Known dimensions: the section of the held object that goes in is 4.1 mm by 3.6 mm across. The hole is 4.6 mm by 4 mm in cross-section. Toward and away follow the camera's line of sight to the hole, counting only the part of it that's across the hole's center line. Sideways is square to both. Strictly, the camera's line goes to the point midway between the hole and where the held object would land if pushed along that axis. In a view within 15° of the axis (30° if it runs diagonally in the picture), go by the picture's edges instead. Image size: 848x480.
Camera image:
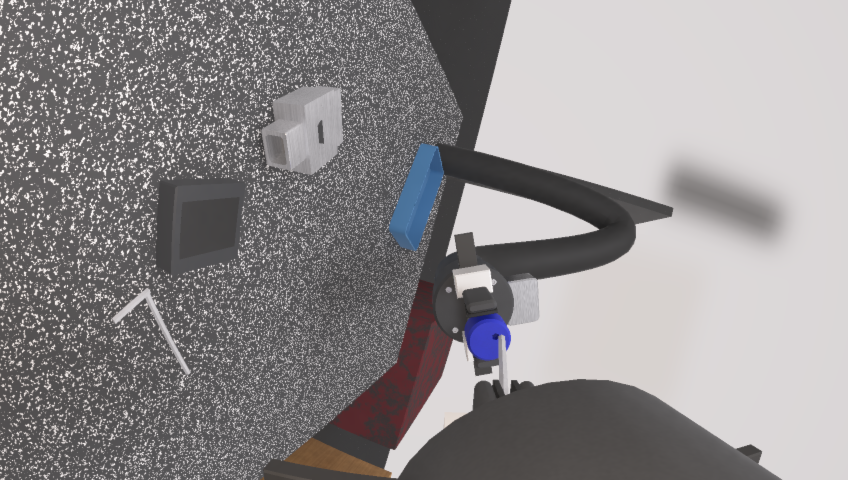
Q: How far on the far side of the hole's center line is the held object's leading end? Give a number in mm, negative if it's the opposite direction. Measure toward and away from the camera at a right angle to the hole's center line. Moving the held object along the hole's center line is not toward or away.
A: -7.3
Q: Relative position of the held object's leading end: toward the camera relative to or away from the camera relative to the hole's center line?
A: toward
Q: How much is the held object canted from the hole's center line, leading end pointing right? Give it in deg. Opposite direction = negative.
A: 9
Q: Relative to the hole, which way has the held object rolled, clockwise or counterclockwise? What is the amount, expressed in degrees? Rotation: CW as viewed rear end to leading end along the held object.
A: Hard to tell from this view: probably between 33° clockwise and 4° counterclockwise. A closer look or another angle would help.
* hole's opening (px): (495, 336)
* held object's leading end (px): (501, 338)
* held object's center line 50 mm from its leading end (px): (503, 381)
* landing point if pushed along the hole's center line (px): (494, 324)
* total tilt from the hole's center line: 9°
